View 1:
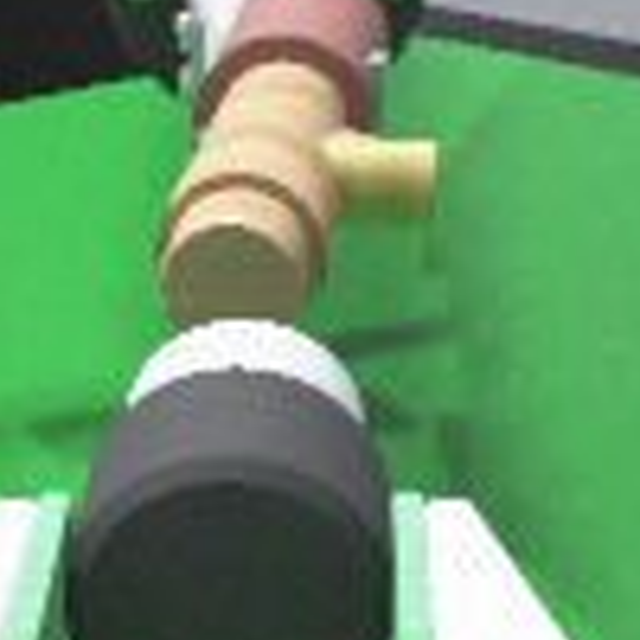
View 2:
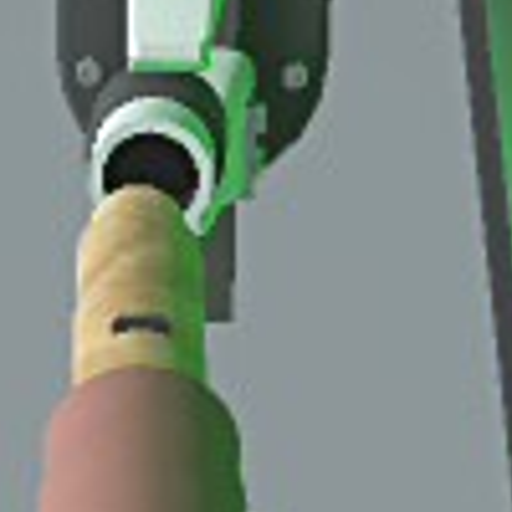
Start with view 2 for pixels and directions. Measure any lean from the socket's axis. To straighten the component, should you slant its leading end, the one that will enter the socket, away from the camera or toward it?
away
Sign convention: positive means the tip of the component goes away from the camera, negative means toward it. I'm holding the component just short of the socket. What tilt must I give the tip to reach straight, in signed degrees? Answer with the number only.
3
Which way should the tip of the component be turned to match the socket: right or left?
Right
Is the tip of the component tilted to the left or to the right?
The tip is tilted to the left.
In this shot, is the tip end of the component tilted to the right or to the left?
It's tilted to the left.
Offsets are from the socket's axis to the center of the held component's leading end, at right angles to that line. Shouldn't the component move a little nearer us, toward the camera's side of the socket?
No
